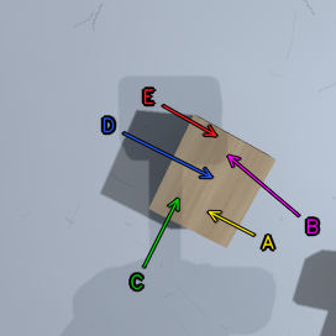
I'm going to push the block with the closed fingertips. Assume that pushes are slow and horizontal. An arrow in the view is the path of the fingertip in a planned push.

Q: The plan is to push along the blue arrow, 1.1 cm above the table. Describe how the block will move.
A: It slides along with almost no turn.

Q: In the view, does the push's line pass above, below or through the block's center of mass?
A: Through it

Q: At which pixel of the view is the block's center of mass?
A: [211, 179]

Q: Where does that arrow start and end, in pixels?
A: From [124, 133] to [211, 177]
